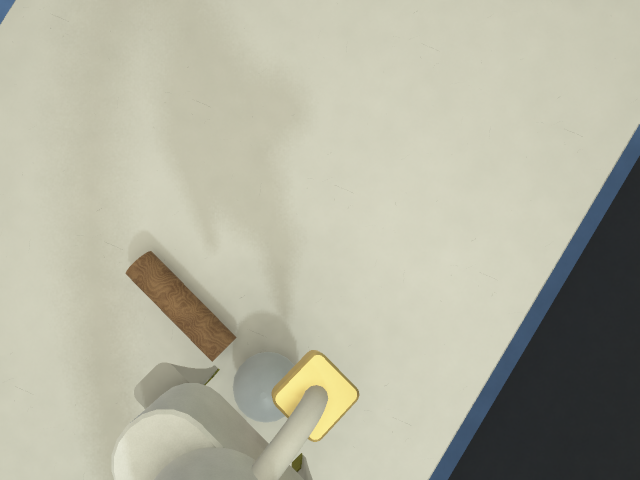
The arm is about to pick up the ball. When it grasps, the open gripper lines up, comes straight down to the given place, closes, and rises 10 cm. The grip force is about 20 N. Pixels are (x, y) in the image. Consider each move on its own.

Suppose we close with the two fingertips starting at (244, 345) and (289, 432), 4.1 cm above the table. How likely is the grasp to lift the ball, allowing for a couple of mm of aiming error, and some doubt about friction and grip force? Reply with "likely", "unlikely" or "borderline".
likely

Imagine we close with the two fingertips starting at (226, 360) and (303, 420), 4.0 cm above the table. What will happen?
It's held firmly, and lifts cleanly.

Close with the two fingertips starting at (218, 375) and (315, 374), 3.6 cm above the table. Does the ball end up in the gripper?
Yes

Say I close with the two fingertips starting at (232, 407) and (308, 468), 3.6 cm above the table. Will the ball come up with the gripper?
No

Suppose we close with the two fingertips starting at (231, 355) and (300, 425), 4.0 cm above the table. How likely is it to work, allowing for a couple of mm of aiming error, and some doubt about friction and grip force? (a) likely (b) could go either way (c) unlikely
a

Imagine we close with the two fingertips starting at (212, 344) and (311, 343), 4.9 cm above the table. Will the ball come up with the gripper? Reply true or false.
false

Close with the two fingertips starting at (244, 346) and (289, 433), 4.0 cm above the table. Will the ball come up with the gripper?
Yes
